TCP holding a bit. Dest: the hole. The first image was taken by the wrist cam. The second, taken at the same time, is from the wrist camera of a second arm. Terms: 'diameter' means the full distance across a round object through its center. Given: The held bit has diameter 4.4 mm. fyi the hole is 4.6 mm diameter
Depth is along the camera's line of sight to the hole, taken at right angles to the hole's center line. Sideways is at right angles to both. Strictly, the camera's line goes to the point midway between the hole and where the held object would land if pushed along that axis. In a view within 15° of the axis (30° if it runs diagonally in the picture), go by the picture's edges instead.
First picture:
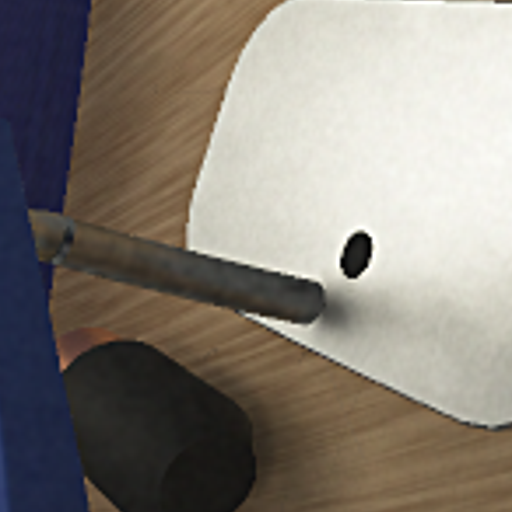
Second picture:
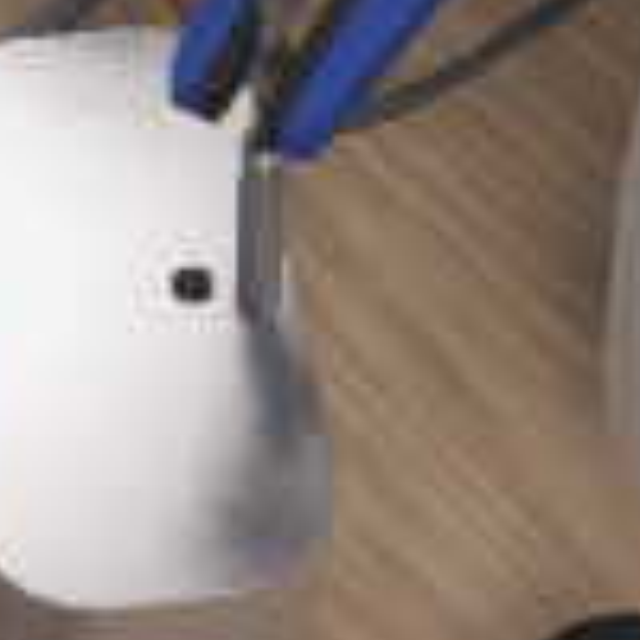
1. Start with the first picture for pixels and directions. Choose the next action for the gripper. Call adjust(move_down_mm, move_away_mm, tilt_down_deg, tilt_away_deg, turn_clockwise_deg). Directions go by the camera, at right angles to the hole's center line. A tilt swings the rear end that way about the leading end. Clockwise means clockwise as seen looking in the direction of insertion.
adjust(-5.2, -4.3, 2, 1, 0)
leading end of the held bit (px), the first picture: (312, 303)
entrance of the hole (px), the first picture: (356, 254)
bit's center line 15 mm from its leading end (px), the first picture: (178, 272)
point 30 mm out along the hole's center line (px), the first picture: (63, 188)
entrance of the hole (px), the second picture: (191, 285)
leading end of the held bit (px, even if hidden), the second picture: (257, 309)
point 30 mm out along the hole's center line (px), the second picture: (205, 98)
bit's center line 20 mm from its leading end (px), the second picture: (262, 189)
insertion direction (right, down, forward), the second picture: [-0.02, 0.52, 0.86]
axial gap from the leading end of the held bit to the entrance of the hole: 0.2 mm
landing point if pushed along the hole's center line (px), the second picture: (256, 310)
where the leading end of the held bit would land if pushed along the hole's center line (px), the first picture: (314, 304)
